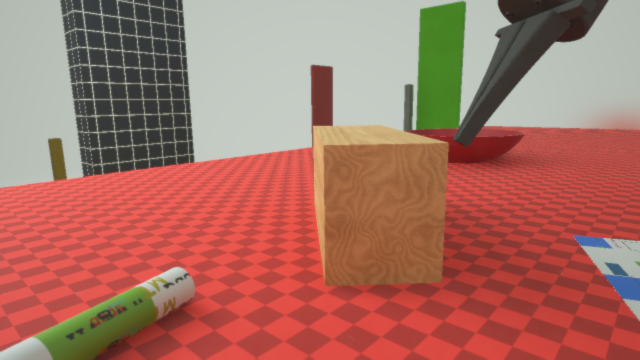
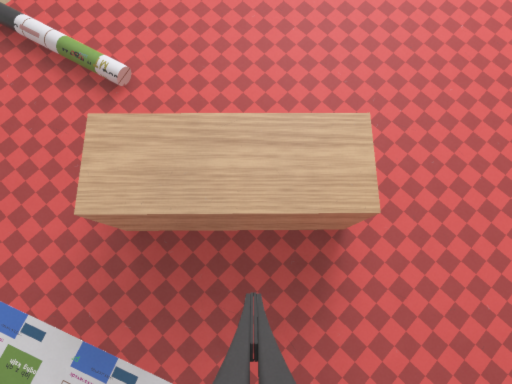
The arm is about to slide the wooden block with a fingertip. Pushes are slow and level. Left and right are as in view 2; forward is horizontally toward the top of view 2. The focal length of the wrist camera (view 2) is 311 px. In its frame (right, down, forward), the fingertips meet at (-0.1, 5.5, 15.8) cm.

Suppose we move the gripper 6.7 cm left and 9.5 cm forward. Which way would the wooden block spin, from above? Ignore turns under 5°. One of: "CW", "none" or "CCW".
CW

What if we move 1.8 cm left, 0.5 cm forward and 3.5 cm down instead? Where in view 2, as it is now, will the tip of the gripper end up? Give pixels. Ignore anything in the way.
(225, 285)
